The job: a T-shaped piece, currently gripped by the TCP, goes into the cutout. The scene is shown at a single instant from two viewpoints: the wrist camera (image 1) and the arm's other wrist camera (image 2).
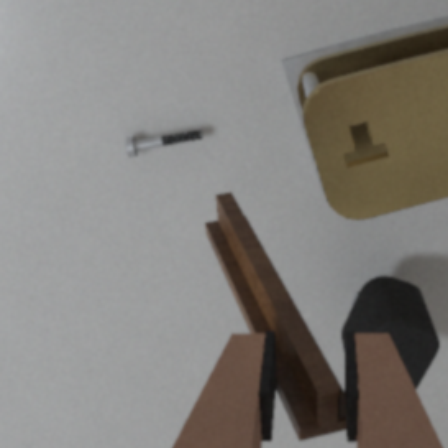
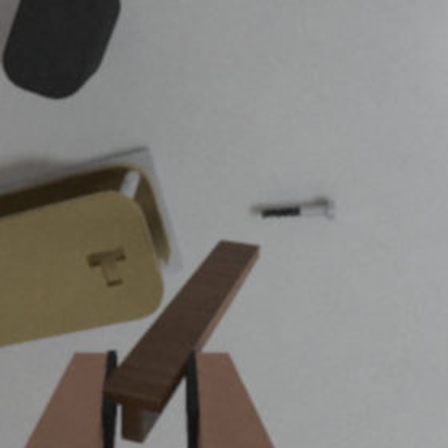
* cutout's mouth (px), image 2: (109, 269)
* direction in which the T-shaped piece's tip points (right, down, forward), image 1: [-0.31, -0.58, 0.75]
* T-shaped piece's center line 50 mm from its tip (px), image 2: (189, 333)
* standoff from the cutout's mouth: 17.1 mm
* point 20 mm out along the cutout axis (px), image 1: (372, 167)

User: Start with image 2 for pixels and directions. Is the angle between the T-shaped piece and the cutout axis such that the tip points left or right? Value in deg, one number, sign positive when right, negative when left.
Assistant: 15.4

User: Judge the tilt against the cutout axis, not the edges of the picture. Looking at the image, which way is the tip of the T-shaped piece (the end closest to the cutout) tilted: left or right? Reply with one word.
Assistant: right

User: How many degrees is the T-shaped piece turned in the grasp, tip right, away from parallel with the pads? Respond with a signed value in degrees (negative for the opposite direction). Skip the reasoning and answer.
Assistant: 19.6
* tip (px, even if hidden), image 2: (239, 260)

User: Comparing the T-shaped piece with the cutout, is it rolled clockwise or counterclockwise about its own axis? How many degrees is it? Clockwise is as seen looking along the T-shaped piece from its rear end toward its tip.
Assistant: clockwise, 15.1°

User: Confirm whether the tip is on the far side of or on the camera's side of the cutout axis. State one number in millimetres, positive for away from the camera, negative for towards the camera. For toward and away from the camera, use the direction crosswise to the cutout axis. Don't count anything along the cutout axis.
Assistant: -18.5
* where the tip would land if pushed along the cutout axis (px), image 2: (238, 238)
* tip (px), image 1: (224, 211)
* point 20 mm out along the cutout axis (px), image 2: (99, 297)
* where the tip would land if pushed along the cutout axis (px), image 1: (226, 187)

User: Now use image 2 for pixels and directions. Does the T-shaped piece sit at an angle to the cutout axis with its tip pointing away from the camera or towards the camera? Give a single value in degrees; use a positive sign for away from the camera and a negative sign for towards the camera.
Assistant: 1.2
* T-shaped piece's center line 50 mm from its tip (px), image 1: (273, 306)
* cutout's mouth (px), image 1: (363, 143)
